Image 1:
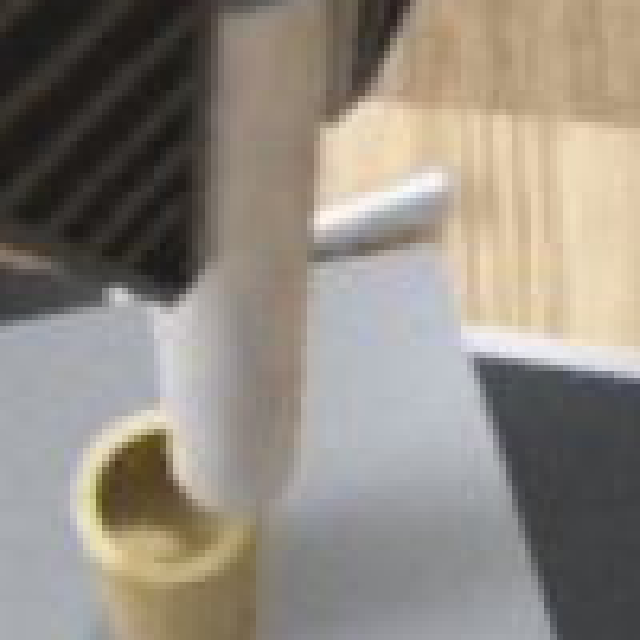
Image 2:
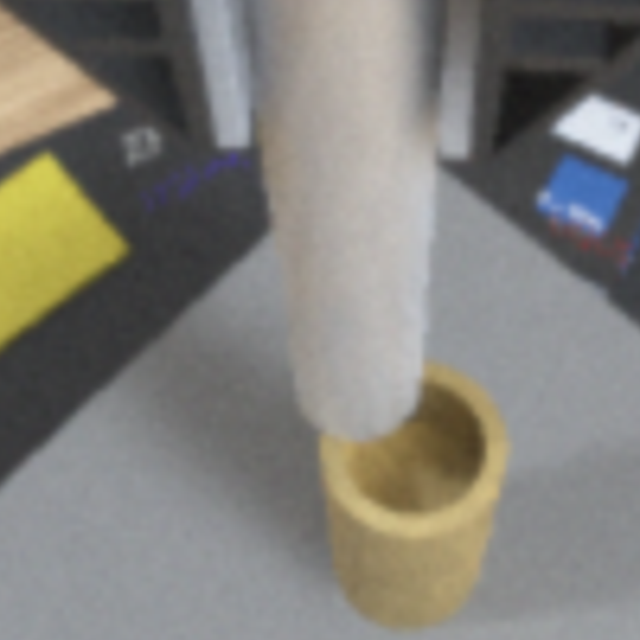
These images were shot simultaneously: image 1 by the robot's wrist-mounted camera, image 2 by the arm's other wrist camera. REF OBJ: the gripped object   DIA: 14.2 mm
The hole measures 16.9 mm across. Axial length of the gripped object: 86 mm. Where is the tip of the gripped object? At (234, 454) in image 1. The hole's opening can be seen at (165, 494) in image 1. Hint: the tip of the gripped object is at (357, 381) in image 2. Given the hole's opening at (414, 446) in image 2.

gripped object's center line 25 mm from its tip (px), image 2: (354, 286)
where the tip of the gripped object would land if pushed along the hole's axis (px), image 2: (358, 403)
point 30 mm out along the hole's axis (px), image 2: (421, 343)
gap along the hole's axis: 6.8 mm
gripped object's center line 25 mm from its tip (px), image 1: (231, 360)
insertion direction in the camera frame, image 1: [0.00, 0.37, 0.93]
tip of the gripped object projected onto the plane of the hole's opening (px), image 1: (234, 476)
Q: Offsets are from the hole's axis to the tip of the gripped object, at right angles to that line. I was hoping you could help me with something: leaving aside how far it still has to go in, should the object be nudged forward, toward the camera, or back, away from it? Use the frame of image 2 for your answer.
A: forward
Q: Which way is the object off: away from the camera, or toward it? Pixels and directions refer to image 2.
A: away
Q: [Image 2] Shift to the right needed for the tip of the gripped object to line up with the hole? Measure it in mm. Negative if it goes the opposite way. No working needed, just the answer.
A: 6.6
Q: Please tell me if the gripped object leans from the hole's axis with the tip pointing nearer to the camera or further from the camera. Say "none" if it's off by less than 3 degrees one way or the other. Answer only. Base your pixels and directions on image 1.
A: none
